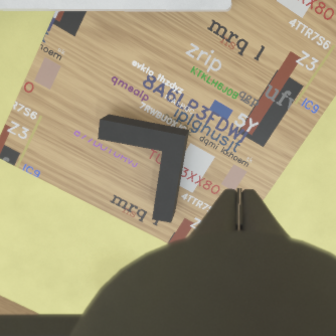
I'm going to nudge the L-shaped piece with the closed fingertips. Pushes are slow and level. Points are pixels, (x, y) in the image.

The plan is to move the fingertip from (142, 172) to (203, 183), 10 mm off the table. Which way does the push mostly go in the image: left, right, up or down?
right

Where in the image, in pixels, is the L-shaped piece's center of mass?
(156, 158)

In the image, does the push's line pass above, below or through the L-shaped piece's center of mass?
Below it

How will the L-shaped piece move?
It slides, and turns counterclockwise by about 30° (seen from above).
